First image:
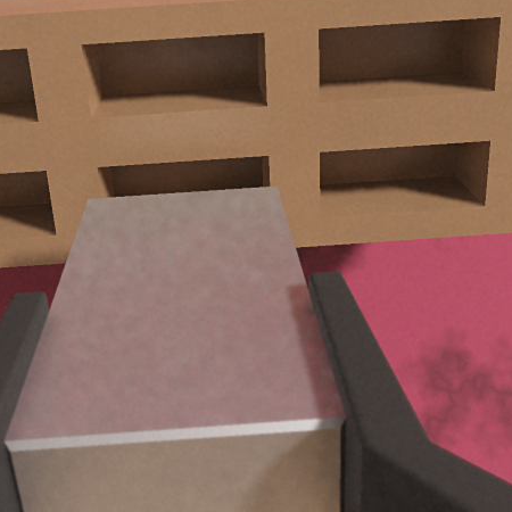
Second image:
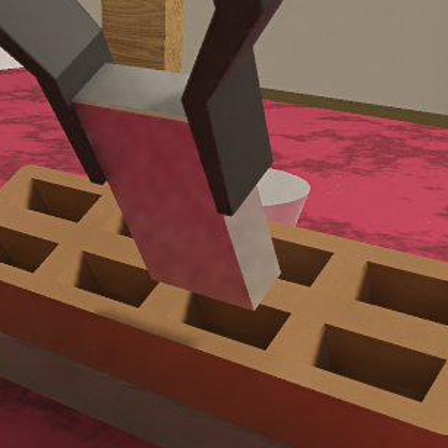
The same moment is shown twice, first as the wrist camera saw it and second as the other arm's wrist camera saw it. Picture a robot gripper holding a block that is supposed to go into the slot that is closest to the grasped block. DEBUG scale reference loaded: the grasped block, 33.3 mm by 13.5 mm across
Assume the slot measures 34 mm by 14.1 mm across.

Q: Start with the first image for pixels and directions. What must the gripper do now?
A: It's lined up and straight, so slide it straight in.

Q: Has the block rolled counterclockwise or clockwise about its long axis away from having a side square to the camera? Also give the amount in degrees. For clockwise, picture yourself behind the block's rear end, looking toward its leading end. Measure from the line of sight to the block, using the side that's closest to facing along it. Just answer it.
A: Counterclockwise, 5.3°
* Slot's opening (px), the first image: (185, 194)
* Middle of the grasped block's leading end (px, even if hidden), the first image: (185, 225)
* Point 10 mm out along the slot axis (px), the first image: (185, 214)
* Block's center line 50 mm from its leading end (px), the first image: (181, 424)
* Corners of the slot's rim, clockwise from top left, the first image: (97, 167), (269, 155), (271, 220), (105, 231)
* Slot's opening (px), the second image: (226, 315)
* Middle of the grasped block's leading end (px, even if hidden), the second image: (215, 278)
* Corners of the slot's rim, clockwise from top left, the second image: (191, 283), (291, 313), (265, 350), (165, 317)
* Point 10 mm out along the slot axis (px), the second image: (218, 290)
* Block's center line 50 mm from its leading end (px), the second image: (158, 122)
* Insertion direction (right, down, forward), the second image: [0.28, 0.57, 0.78]
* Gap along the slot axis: 0.0149 m
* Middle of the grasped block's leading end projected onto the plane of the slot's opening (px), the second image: (227, 315)
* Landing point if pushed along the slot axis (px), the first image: (186, 194)

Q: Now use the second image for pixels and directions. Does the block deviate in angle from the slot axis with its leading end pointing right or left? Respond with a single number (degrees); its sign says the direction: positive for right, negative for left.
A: +1.1
